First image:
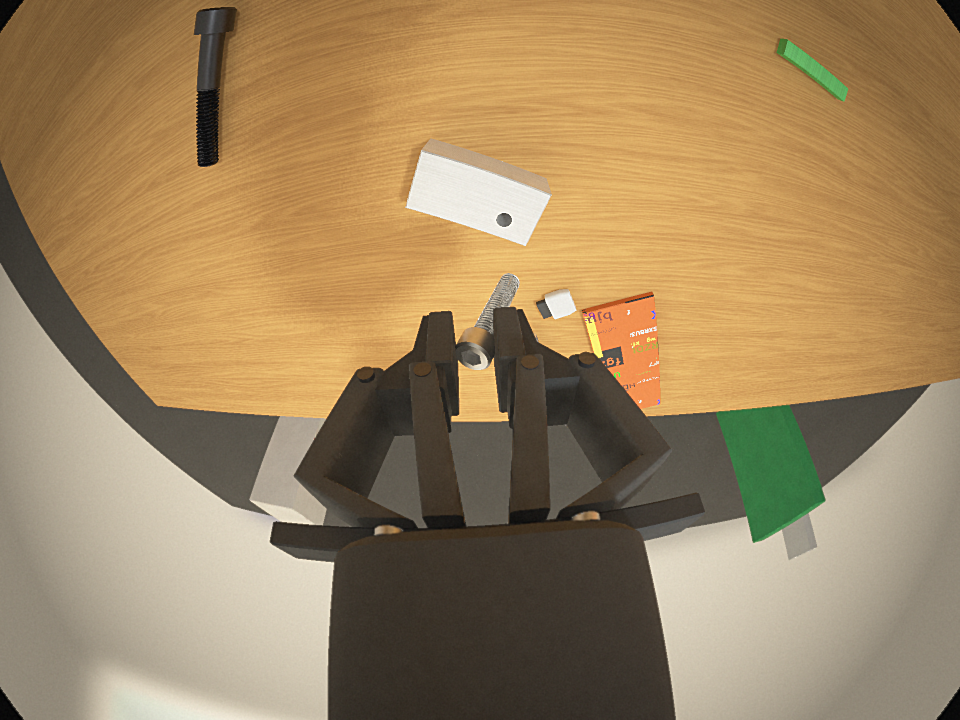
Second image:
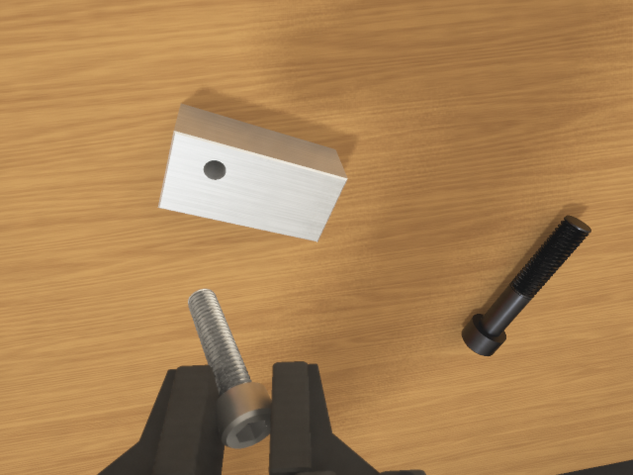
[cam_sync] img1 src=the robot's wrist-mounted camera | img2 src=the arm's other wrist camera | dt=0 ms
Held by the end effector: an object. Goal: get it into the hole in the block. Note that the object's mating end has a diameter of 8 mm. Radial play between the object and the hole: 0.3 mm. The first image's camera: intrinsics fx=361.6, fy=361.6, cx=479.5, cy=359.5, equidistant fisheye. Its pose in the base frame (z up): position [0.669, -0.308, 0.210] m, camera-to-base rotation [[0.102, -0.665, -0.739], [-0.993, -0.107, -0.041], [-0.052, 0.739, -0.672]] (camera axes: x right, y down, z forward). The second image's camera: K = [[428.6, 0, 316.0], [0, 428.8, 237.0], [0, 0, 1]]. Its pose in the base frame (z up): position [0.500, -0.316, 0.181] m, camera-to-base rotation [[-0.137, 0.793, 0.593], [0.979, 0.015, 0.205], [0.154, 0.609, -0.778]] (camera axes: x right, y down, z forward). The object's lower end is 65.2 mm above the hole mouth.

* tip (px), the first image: (510, 281)
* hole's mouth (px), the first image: (504, 220)
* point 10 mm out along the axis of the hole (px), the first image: (504, 228)
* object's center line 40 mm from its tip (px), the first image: (474, 352)
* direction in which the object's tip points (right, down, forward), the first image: [0.34, -0.71, 0.62]
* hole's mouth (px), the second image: (214, 170)
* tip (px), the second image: (201, 298)
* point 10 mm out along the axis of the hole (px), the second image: (214, 183)
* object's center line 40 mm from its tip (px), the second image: (247, 421)
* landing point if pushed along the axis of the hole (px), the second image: (210, 180)
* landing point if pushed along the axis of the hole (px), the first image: (508, 212)
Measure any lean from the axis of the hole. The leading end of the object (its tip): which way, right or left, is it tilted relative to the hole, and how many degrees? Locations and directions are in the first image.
Right, 17°
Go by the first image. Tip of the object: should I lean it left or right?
Left.
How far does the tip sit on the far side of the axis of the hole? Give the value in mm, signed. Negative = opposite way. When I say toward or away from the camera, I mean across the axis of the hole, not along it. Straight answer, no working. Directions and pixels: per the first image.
-4.5
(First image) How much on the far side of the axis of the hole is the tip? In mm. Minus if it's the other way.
-4.5
